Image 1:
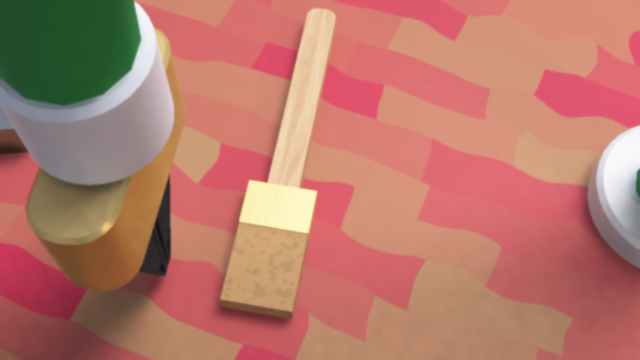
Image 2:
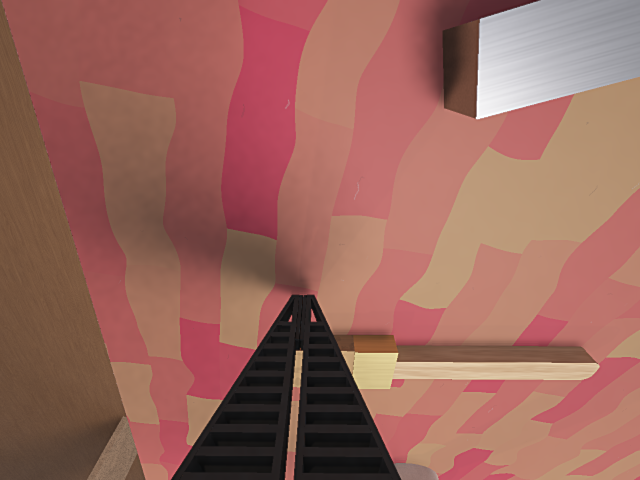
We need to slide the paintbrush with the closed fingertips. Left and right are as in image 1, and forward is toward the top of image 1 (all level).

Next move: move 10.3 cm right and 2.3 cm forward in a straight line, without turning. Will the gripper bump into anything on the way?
Yes.
